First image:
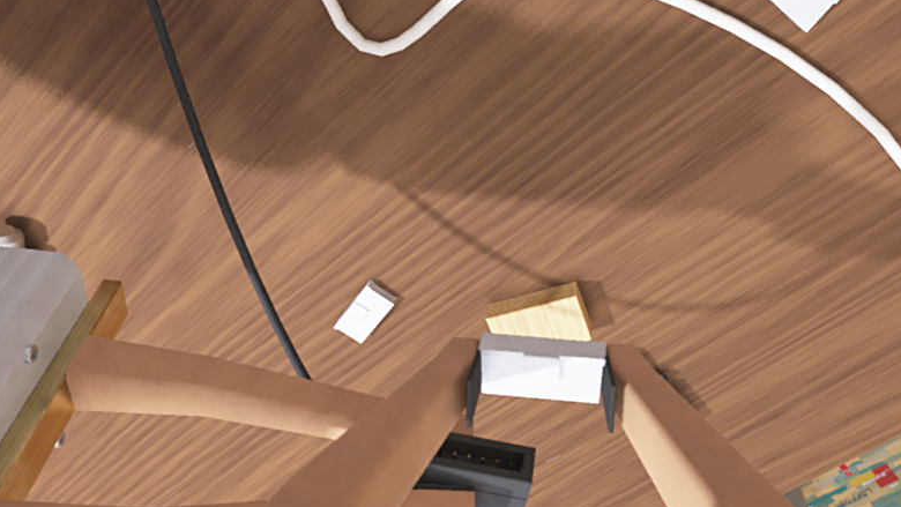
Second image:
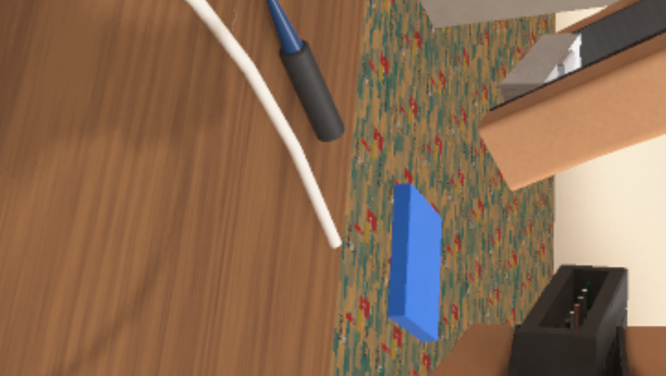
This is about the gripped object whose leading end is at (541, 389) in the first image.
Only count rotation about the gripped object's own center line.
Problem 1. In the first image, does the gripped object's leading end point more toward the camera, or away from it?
away
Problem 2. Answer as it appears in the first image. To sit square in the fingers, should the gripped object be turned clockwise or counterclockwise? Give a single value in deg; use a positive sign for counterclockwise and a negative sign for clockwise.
+4
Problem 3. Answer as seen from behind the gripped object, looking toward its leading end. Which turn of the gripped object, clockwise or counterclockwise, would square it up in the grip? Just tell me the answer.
counterclockwise
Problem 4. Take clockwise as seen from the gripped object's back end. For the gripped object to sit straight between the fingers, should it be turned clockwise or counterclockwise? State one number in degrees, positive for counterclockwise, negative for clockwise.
+4
